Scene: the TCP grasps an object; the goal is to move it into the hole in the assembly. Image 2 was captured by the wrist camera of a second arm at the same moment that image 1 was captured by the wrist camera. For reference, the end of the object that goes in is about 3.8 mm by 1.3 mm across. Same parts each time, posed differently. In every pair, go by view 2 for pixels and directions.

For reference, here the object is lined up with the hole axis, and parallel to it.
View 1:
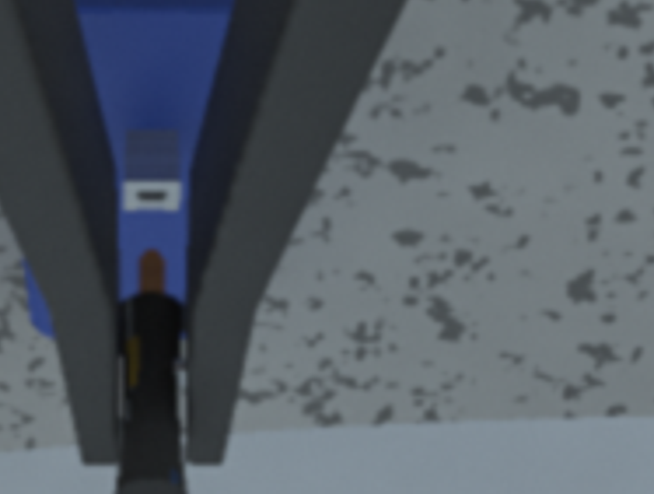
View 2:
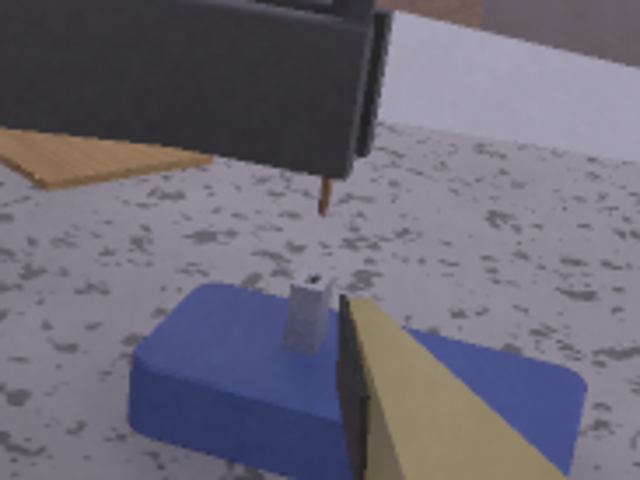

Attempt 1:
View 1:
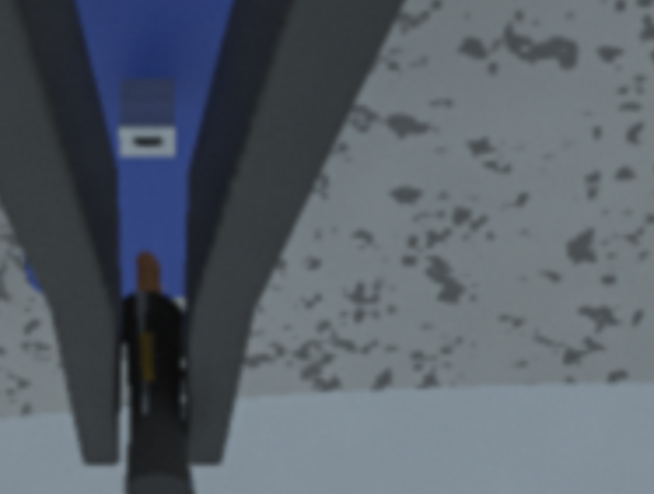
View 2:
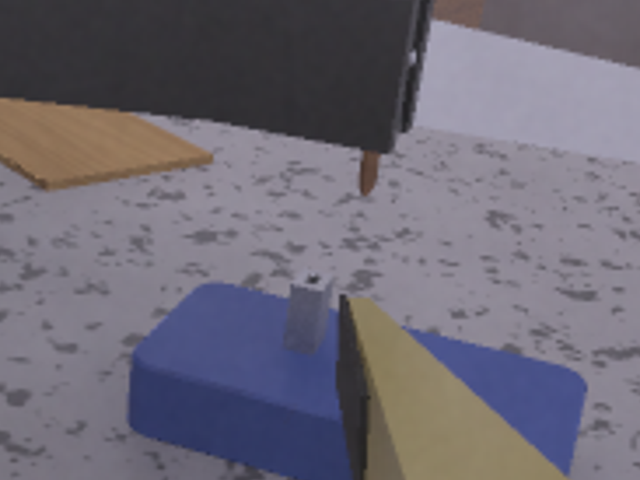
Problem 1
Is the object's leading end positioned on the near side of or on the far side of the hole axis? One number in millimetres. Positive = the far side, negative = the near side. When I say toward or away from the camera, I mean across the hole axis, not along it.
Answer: -1.3
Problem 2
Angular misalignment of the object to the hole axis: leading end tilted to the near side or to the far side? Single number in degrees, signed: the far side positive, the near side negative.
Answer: -2.5
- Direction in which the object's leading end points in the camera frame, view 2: [-0.09, 0.91, 0.41]

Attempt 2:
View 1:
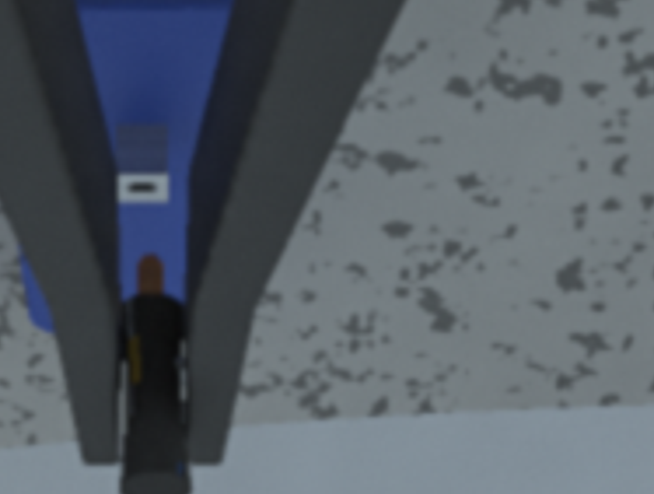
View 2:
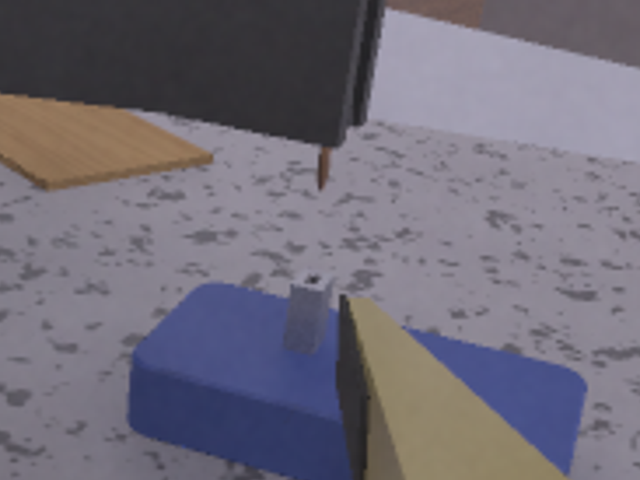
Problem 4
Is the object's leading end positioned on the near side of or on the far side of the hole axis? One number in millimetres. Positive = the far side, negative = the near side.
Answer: +1.4
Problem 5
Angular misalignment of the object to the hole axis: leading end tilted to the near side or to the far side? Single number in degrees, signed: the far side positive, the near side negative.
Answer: -1.4
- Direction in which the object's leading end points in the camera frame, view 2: [-0.07, 0.90, 0.43]

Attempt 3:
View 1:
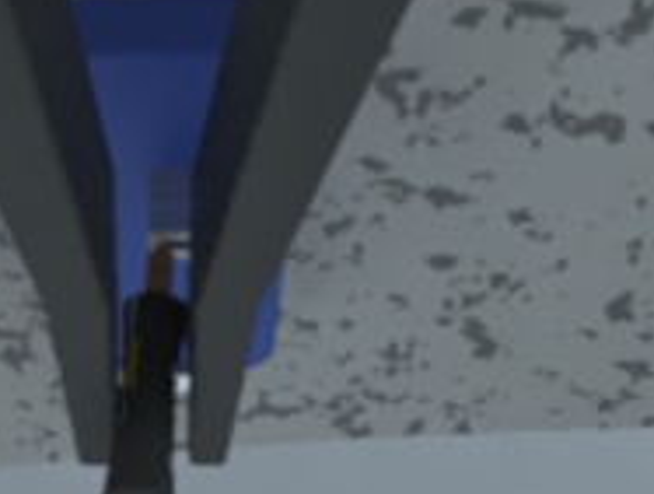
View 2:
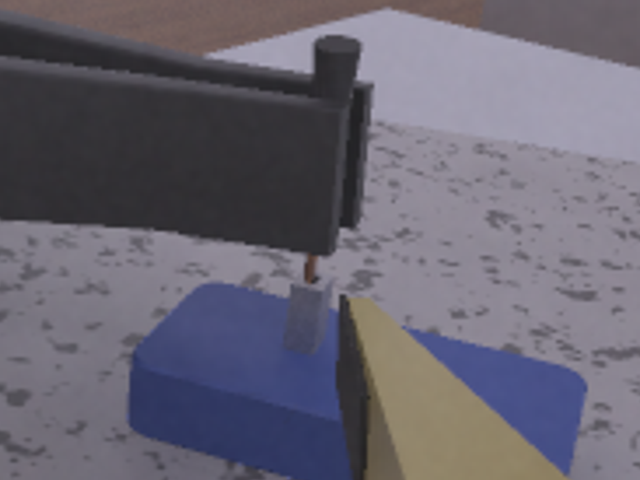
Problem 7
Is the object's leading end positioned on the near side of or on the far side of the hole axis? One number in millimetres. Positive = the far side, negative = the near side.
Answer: -2.1
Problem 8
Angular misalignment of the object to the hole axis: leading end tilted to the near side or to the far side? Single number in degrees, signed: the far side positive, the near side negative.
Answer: +4.3
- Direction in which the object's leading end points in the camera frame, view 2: [-0.08, 0.85, 0.52]
